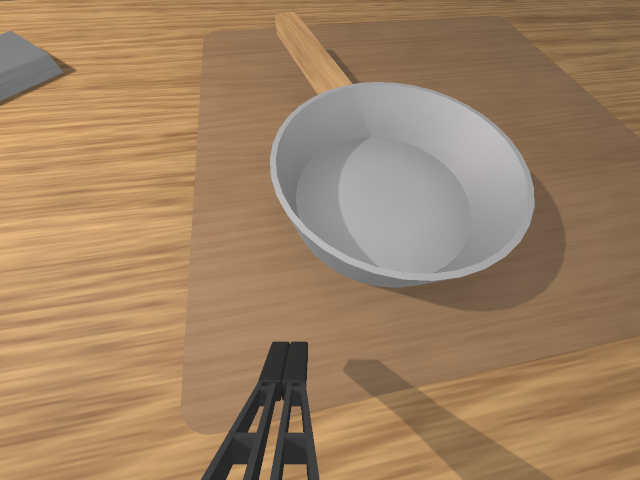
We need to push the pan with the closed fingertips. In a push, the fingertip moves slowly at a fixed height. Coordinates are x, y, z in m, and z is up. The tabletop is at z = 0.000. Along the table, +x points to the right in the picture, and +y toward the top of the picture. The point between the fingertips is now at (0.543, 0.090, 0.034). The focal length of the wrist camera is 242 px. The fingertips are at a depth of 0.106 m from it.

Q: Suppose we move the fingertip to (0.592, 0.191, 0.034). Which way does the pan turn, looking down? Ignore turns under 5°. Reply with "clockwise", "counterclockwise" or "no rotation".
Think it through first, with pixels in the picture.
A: The push goes from (290, 349) to (376, 173).
In the picture, it goes mostly up.
The center of mass is at (379, 177). Projected to the push's height, it's at (386, 157).
The push's line passes through the center of mass.
Pushing up, through the center of mass, slides it with almost no turn.
Answer: no rotation

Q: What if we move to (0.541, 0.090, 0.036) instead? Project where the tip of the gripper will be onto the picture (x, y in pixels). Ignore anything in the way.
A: (284, 348)
